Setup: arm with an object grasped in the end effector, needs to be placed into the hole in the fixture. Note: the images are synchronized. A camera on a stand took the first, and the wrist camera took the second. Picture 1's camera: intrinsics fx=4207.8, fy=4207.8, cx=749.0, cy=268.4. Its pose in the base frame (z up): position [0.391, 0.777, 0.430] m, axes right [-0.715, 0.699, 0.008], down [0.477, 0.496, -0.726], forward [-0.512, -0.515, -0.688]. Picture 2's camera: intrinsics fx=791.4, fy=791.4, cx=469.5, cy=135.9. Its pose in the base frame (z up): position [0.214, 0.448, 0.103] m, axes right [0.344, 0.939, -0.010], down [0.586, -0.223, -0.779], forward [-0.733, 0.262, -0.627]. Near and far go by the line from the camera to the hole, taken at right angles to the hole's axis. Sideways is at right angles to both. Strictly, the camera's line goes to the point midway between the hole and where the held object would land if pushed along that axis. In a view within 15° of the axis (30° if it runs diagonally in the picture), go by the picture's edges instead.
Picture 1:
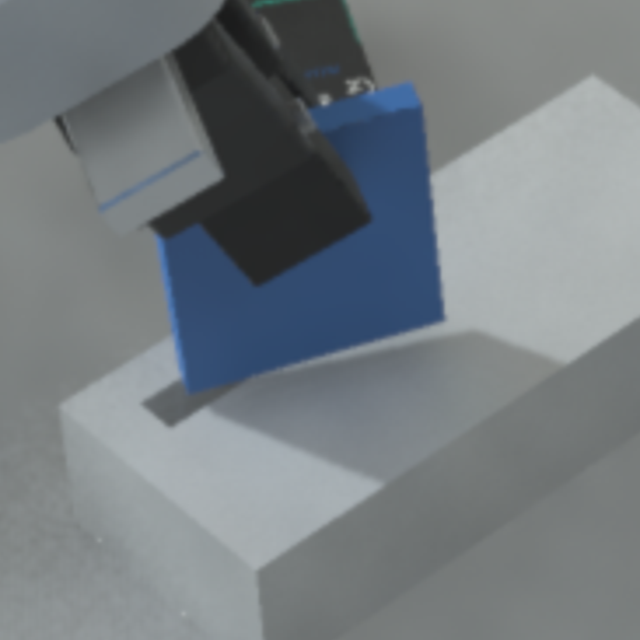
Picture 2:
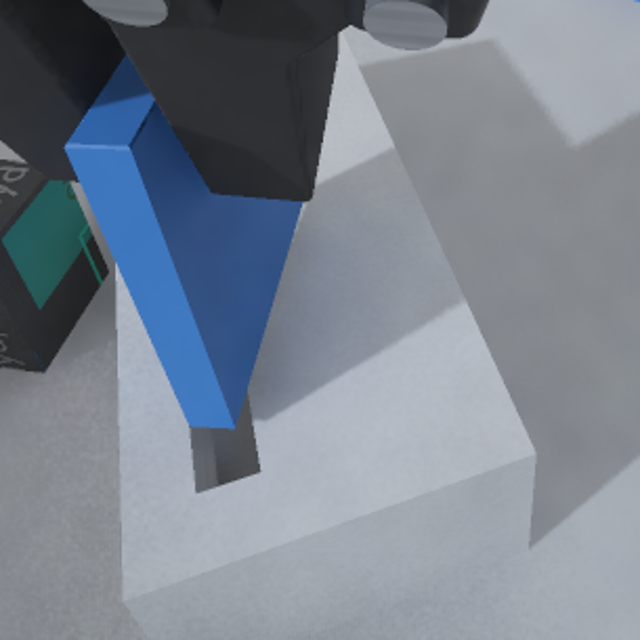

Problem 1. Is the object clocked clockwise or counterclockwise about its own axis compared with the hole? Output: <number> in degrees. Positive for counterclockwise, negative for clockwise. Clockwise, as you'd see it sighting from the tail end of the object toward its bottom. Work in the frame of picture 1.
-23.4
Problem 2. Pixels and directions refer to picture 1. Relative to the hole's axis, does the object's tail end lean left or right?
Left
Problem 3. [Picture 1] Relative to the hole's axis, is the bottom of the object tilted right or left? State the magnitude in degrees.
2.0° right
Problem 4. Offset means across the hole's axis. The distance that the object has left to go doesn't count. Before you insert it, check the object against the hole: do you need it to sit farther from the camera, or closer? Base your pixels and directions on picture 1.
Farther
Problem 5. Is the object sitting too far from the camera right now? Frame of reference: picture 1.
No
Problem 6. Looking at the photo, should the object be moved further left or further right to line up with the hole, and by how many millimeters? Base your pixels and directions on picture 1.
Further left, 7 mm
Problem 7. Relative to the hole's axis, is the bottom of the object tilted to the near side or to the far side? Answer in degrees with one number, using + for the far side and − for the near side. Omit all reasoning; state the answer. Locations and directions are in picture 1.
1.4
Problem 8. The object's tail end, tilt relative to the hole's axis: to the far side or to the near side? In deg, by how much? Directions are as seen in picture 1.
1.4° to the near side
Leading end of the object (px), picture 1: [313, 346]
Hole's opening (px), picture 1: [264, 347]
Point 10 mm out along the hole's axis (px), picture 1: [258, 295]
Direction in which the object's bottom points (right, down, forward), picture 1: [0.02, 0.71, 0.71]
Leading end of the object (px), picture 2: [256, 292]
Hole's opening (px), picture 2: [210, 341]
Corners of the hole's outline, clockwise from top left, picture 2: [171, 241], [220, 228], [261, 472], [195, 494]
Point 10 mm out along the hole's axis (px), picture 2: [191, 287]
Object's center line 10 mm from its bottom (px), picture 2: [241, 239]
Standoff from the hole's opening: 2 mm
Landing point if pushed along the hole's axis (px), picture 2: [260, 304]
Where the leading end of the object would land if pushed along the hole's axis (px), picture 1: [314, 359]
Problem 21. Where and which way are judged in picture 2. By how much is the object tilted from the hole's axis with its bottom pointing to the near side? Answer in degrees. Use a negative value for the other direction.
-2.4
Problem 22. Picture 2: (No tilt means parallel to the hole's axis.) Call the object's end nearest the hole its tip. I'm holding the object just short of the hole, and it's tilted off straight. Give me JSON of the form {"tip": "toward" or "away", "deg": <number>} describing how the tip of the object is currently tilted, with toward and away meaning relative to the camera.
{"tip": "away", "deg": 2.4}
